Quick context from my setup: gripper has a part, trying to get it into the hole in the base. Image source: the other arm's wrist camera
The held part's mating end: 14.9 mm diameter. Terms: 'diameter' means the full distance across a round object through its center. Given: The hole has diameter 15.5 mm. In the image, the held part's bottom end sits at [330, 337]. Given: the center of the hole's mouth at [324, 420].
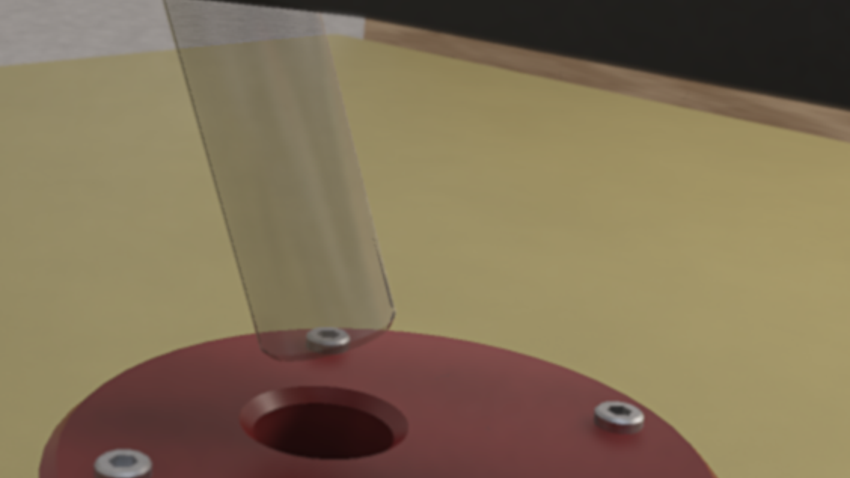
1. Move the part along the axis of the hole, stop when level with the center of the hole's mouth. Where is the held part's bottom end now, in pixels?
[324, 420]
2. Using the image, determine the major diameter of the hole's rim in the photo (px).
142
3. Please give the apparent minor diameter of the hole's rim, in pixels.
61
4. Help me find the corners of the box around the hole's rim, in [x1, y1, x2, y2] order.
[253, 391, 395, 453]
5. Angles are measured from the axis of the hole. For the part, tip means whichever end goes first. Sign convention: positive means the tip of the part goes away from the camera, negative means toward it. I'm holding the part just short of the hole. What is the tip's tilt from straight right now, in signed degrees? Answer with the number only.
-5.7
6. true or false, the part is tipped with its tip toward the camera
true
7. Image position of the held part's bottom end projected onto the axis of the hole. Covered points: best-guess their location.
[330, 337]
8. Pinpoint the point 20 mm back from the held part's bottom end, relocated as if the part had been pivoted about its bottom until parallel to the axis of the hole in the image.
[343, 153]
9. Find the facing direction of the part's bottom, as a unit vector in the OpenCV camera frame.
[0.24, 0.94, 0.24]
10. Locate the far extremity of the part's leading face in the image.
[333, 320]
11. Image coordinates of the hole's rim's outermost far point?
[326, 391]
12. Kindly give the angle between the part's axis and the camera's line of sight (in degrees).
74.7
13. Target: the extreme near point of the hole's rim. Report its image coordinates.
[321, 453]
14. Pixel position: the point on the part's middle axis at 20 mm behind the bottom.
[281, 155]
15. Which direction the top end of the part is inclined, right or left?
It is inclined to the left.
